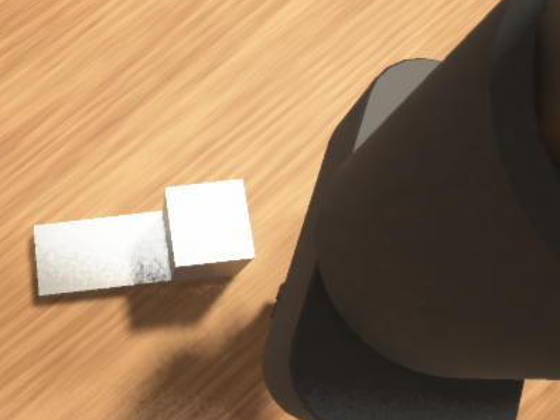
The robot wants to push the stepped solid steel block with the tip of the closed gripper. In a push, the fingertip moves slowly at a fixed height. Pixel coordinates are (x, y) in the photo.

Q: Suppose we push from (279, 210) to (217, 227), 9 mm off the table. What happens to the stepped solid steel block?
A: It slides along with almost no turn.
